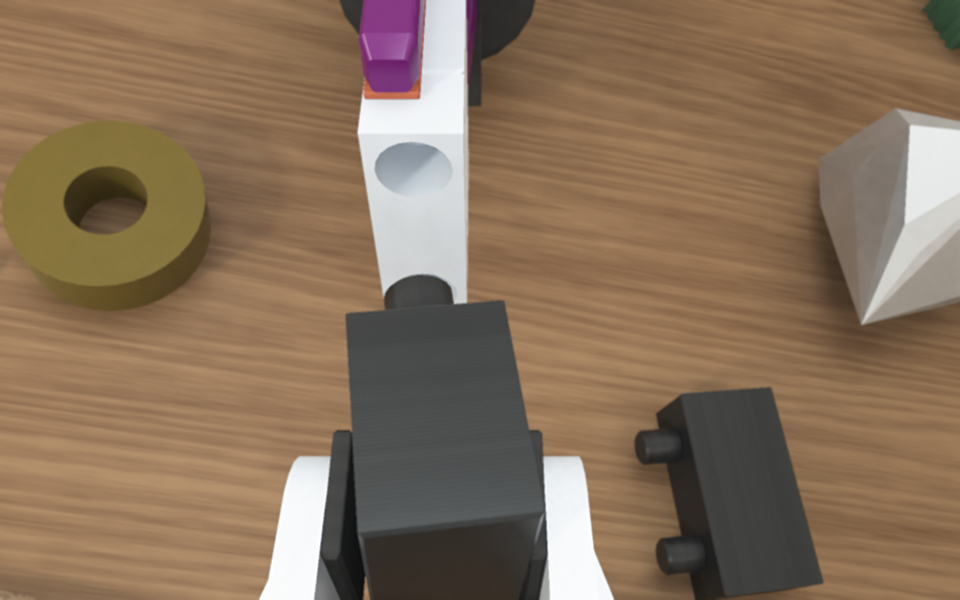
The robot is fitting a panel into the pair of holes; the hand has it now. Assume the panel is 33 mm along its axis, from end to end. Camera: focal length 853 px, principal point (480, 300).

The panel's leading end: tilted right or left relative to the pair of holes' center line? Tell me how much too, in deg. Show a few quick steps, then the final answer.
Leading end at (418, 349)
30 mm back along its center line: (445, 579)
If it were straight, that would be at (407, 582)
The difference has a component of 37.8 px right
At about 9.19 px/mm, that's 37.8 / 9.19 = 4.1 mm
Its back end leans asin(4.1 / 30) = 8° that way, so its leading end points left
Answer: 8° left
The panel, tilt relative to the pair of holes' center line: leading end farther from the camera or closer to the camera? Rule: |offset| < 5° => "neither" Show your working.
If it were straight, the panel would be seen about 58° from end-on
It's seen about 57° from end-on
Its back end leans 58 - 57 = 1° closer to the camera, so its leading end points farther from the camera
Answer: neither
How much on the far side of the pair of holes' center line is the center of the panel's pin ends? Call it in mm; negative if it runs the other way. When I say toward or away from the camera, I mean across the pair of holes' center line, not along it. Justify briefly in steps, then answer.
Leading end at (418, 349), pair of holes at (419, 237)
Gap along the axis ≈ 12.2 mm
Pushed straight in, it lands at (422, 274)
Its miss has a component of 36.6 px farther from the camera
Scale that way ≈ 4.65 px/mm
Offset = 36.6 / 4.65 = 7.9 mm
Answer: 7.9
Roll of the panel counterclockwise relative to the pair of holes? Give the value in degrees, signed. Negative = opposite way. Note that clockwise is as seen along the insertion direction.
-3
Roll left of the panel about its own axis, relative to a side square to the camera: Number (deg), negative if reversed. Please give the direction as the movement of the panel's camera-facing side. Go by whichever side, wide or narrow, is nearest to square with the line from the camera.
-3
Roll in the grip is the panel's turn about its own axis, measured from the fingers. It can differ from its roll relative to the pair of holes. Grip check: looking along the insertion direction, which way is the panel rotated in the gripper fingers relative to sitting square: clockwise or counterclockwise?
Clockwise
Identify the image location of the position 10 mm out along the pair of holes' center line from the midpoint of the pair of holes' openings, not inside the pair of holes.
(416, 299)
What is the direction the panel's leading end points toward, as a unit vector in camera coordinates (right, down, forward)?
[-0.14, -0.80, 0.58]
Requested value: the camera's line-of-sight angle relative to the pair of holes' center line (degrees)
50
